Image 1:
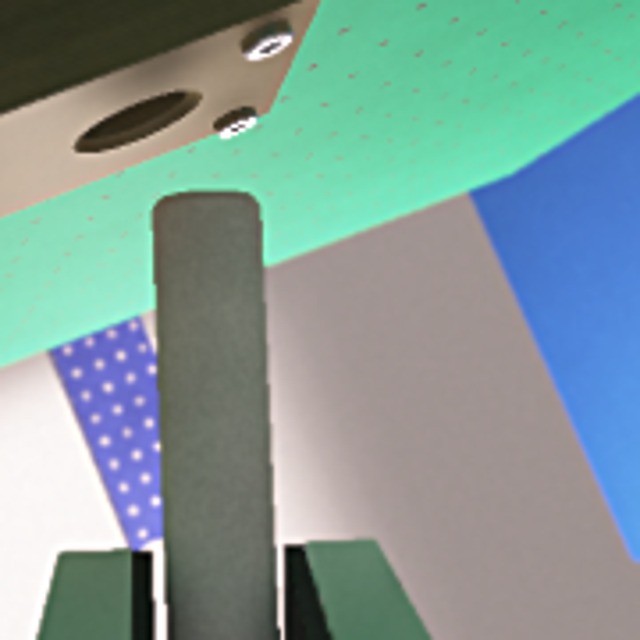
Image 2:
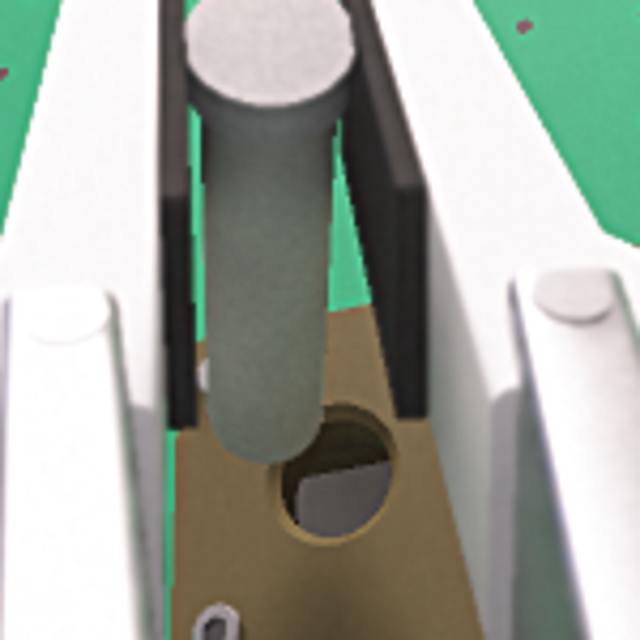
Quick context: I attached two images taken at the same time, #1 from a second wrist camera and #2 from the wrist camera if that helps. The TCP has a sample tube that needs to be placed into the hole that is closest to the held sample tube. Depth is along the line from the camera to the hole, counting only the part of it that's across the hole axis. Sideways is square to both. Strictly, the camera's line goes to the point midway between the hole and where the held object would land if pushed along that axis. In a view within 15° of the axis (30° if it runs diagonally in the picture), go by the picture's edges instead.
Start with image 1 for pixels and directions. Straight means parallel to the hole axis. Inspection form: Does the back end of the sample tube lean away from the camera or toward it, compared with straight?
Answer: The back end leans 3° toward the camera.
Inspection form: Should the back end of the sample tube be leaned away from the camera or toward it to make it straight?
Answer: The back end should be leaned 3° away from the camera.
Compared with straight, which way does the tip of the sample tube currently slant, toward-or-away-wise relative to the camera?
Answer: Away from the camera
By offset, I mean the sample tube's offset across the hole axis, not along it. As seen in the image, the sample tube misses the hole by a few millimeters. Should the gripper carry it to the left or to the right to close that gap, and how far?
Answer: To the left, 3.5 mm
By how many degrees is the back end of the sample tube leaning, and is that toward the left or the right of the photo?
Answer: 21°, toward the left.
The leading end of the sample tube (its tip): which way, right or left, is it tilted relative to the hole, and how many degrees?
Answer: Right, 21°
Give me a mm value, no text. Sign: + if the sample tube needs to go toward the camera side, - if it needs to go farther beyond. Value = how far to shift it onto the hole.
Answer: 2.4
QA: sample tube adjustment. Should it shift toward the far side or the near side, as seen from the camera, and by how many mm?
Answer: Near side, 2.4 mm
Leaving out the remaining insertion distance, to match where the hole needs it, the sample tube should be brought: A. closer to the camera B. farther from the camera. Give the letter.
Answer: A
